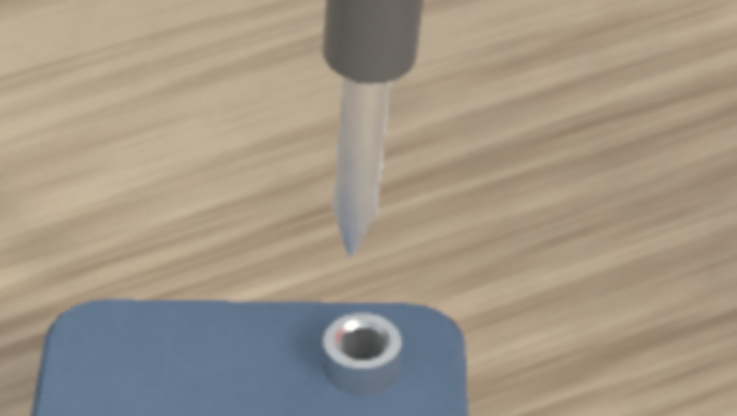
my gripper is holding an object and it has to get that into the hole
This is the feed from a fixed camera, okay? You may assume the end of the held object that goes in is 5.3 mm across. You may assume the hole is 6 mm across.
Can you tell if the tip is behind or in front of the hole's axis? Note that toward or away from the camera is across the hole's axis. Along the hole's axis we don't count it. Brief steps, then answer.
Tip at (350, 254), hole at (362, 340)
Gap along the axis ≈ 15.6 mm
Pushed straight in, it lands at (350, 345)
Its miss has a component of 4.5 px toward the viewer
Scale that way ≈ 5.61 px/mm
Offset = 4.5 / 5.61 = 0.8 mm
=> in front
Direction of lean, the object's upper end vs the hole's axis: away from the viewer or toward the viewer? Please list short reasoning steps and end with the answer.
Tip at (350, 254)
30 mm back along its center line: (368, 67)
If it were straight, that would be at (350, 56)
The difference has a component of 10.4 px toward the viewer
At about 5.53 px/mm, that's 10.4 / 5.53 = 1.9 mm
Its upper end leans asin(1.9 / 30) = 4° that way, so its tip points away from the viewer
=> toward
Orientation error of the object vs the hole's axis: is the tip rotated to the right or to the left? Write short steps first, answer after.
Tip at (350, 254)
30 mm back along its center line: (368, 67)
If it were straight, that would be at (350, 56)
The difference has a component of 17.6 px to the right
At about 9.04 px/mm, that's 17.6 / 9.04 = 1.9 mm
Its upper end leans asin(1.9 / 30) = 4° that way, so its tip points to the left
=> left
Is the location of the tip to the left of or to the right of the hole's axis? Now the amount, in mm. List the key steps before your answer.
Tip at (350, 254), hole at (362, 340)
Gap along the axis ≈ 15.6 mm
Pushed straight in, it lands at (350, 345)
Its miss has a component of 11.8 px to the left
Scale that way ≈ 7.9 px/mm
Offset = 11.8 / 7.9 = 1.5 mm
=> left, 1.5 mm
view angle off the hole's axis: 45°
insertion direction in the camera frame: [0.02, 0.72, 0.70]
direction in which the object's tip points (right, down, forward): [-0.04, 0.67, 0.74]
